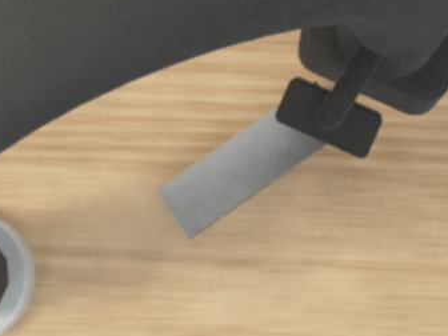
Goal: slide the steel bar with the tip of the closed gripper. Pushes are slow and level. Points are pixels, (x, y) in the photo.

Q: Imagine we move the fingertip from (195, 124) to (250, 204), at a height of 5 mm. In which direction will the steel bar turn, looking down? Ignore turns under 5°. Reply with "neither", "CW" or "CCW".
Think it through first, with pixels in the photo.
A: In the photo, it goes mostly down.
The center of mass is at (253, 160).
The push's line passes left of the center of mass.
Pushing down, left of the center of mass, turns it counterclockwise.
Answer: CCW
